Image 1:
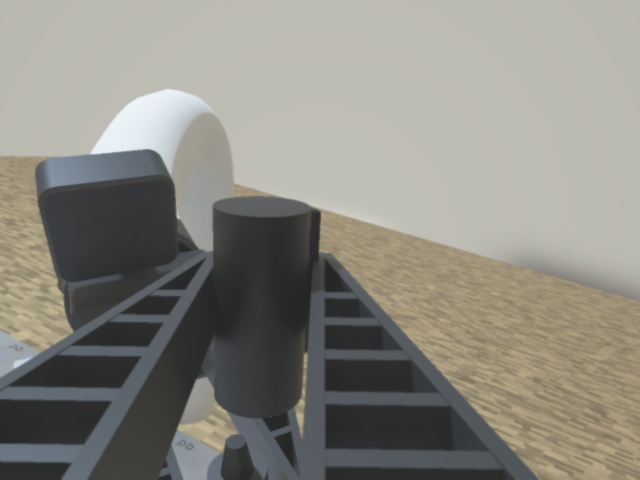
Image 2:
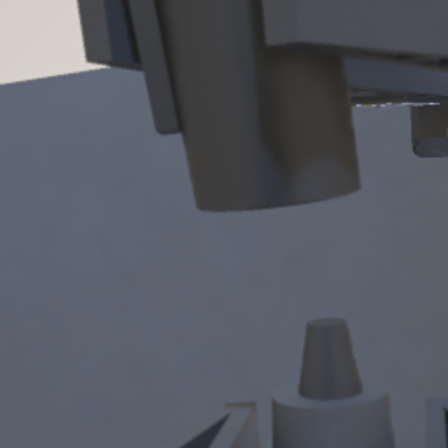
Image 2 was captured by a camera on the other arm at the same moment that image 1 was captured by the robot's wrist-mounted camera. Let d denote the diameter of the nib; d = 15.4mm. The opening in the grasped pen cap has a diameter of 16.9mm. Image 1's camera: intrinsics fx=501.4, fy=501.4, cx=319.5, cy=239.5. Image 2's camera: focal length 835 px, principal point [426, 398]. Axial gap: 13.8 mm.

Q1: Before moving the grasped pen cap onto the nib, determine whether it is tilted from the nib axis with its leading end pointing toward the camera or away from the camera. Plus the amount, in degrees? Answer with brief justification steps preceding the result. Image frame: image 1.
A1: If it were straight, the grasped pen cap would be seen about 52° from end-on
It's seen about 57° from end-on
Its back end leans 57 - 52 = 5° away from the camera, so its leading end points toward the camera
Final answer: Toward, 5°
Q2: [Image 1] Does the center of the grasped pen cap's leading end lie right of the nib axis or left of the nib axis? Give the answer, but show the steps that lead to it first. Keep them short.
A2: Leading end at [258, 392], nib at [235, 441]
Gap along the axis ≈ 13.8 mm
Pushed straight on, it lands at [260, 443]
Its miss has a component of 25.0 px right
Scale that way ≈ 4.51 px/mm
Offset = 25.0 / 4.51 = 5.5 mm
Final answer: Right
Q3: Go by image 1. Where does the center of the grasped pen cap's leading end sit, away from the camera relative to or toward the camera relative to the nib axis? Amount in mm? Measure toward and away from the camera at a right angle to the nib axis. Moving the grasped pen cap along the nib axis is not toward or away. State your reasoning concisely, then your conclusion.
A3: Image 1: leading end at [258, 392], nib at [235, 441]
Image 2: leading end at [280, 198], nib at [326, 321]
Let g be the gap along the axis, d the offset away from image 1's camera, and s the offset to the right in image 1
s ≈ 5.5 mm
In image 1 it looks 9.2 mm out along the axis: 0.74 g + 0.67 d - 0.02 s = 9.2
In image 2 it looks 14.3 mm out along the axis: 0.98 g - 0.18 d + 0.08 s = 14.3
Solving: g = 13.9 mm, d = -1.4 mm
Final answer: Toward, 1.4 mm
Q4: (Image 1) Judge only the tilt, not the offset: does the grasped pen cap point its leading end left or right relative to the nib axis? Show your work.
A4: Leading end at [258, 392]
30 mm back along its center line: [261, 259]
If it were straight, that would be at [253, 264]
The difference has a component of 8.4 px right
At about 5.14 px/mm, that's 8.4 / 5.14 = 1.6 mm
Its back end leans asin(1.6 / 30) = 3° that way, so its leading end points left
Final answer: Left
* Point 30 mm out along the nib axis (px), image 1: [228, 325]
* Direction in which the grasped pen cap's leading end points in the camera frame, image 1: [-0.05, 0.96, 0.27]
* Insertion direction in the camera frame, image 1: [-0.01, 0.93, 0.36]
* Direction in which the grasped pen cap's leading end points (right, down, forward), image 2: [0.10, 0.93, 0.34]
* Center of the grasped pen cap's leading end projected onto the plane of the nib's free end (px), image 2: [288, 317]
